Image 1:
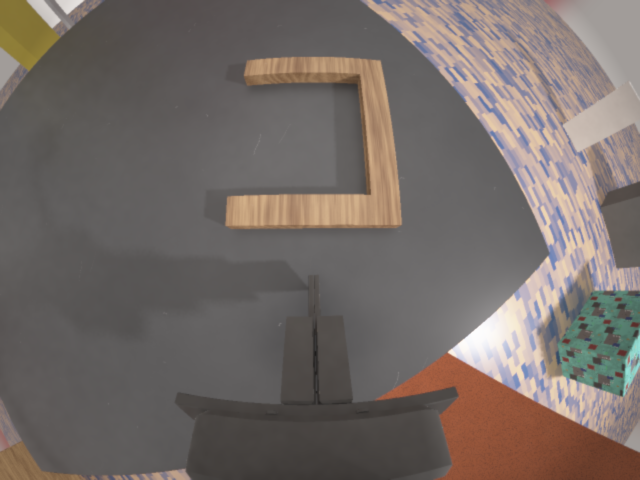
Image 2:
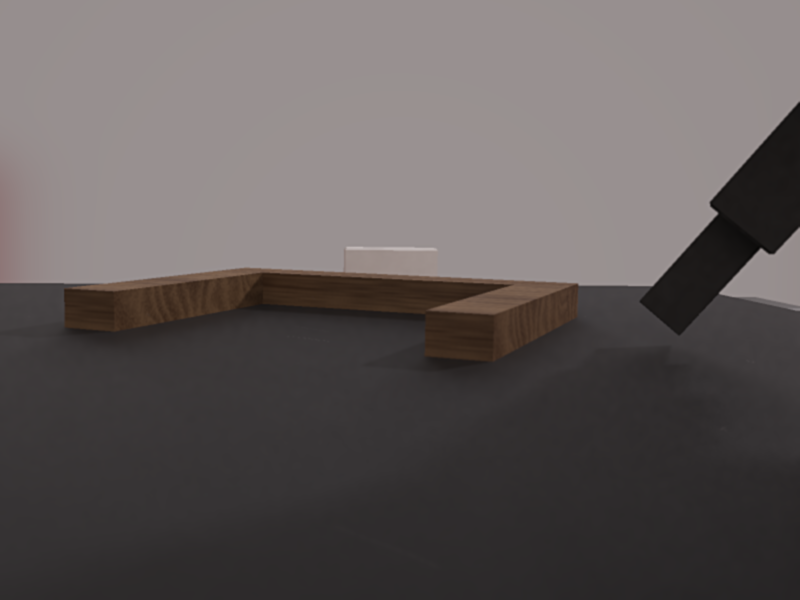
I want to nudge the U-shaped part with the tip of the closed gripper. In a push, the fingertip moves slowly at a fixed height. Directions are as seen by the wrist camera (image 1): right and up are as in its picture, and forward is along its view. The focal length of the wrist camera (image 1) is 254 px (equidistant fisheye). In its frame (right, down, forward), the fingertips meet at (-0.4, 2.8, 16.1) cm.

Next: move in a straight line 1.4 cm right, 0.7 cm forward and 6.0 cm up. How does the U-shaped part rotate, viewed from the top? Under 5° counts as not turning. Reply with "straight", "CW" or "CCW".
straight

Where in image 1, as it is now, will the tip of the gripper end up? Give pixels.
(334, 192)
